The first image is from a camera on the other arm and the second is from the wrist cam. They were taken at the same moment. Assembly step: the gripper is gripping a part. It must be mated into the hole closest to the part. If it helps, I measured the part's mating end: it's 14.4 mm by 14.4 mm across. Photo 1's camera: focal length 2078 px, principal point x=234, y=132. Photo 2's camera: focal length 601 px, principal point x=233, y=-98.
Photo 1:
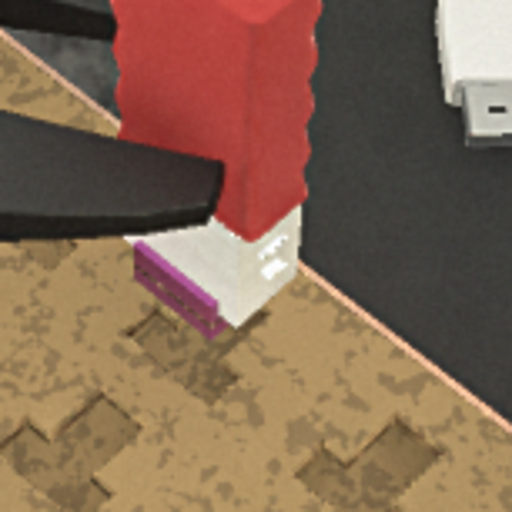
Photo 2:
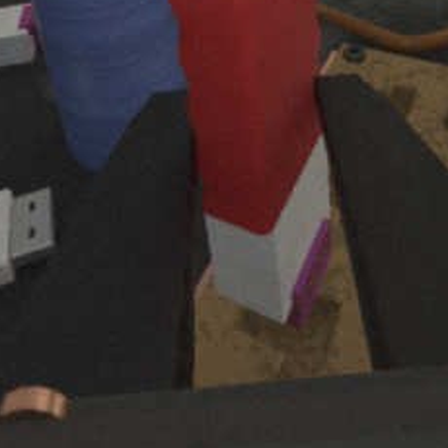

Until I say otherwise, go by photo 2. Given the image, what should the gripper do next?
It's lined up and straight, so guide it straight in.
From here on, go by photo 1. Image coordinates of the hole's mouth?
x=207, y=331
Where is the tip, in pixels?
x=208, y=280
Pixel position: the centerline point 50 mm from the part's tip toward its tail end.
x=213, y=47
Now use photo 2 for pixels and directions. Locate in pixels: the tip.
x=279, y=276
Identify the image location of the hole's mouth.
x=283, y=324
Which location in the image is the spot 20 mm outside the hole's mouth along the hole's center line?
x=276, y=249
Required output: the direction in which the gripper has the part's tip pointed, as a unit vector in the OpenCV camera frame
[0.10, 0.92, 0.39]
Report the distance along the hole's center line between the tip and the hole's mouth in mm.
13 mm
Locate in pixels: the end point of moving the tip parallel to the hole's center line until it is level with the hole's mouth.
x=283, y=324
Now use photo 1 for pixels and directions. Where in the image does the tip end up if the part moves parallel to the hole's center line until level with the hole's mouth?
x=208, y=331
